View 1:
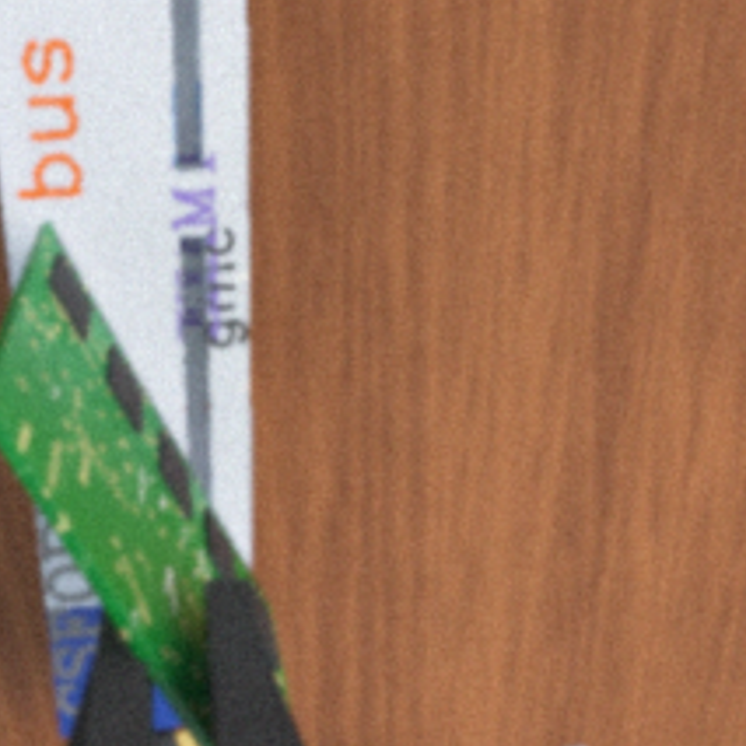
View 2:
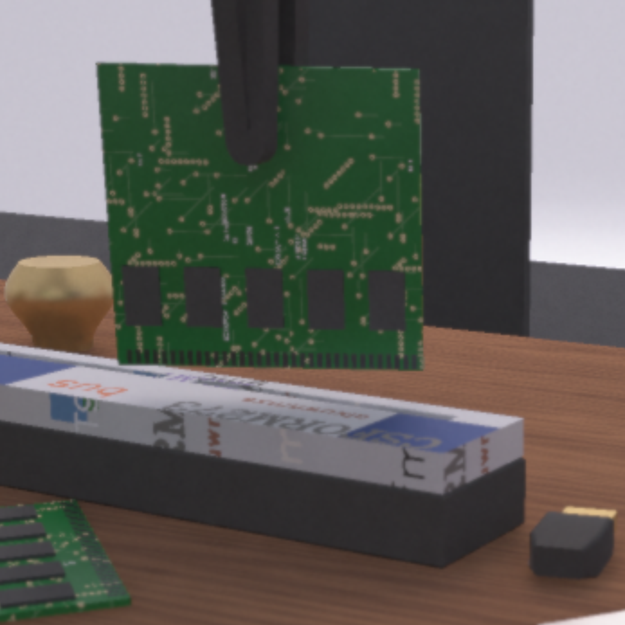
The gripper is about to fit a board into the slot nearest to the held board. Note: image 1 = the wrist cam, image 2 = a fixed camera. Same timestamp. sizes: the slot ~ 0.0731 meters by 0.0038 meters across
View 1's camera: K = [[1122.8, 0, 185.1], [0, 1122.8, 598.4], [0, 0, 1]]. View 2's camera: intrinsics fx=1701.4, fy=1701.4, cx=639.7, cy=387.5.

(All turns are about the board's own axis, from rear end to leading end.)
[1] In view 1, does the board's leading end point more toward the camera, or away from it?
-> away

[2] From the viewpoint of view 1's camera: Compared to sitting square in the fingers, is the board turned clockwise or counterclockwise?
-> counterclockwise

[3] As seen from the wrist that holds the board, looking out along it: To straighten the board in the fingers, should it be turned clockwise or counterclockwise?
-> clockwise

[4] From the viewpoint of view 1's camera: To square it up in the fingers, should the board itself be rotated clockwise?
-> yes
